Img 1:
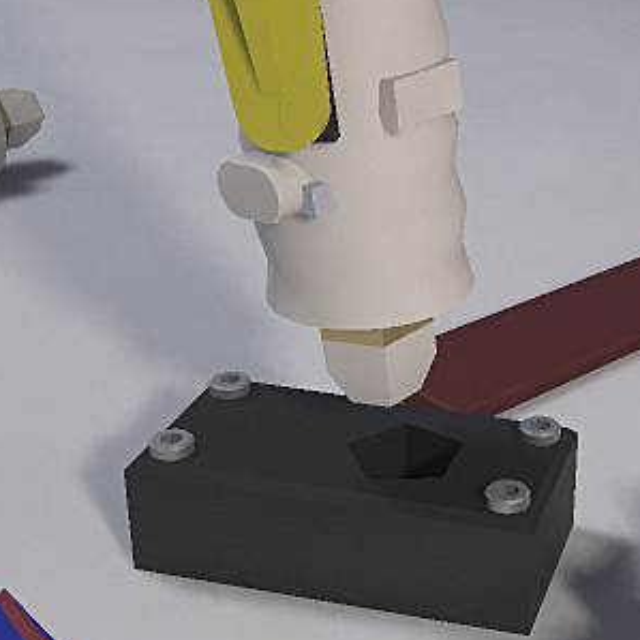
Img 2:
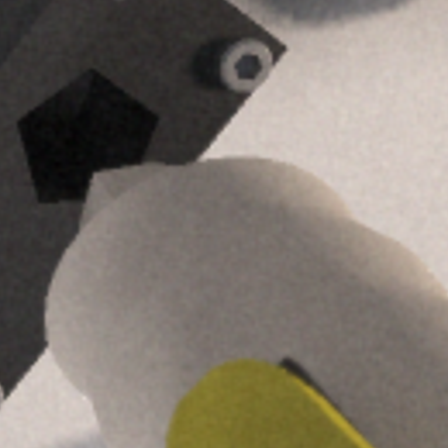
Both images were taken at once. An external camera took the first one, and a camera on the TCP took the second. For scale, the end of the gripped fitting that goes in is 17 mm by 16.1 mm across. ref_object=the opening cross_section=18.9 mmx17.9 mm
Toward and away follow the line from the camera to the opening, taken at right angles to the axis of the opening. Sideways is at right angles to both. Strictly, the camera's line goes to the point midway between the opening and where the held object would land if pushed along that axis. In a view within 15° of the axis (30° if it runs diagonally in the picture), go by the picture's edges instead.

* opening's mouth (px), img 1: (405, 452)
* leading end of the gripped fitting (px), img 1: (384, 390)
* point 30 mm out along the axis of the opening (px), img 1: (404, 280)
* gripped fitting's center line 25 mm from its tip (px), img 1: (364, 242)
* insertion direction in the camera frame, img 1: [-0.06, 0.90, 0.42]
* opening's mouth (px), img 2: (86, 142)
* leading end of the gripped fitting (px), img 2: (124, 202)
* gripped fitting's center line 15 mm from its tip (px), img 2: (188, 275)
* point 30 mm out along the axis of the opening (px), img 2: (223, 249)
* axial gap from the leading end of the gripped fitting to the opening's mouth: 11.4 mm
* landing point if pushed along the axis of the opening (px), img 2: (80, 165)
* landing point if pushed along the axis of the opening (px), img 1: (385, 453)
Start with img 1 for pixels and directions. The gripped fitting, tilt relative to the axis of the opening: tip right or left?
right
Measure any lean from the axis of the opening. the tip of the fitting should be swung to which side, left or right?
left
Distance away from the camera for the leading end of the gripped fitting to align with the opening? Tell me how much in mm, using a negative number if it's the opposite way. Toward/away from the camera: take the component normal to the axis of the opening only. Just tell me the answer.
0.3
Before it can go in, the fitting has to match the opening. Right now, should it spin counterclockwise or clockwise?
counterclockwise
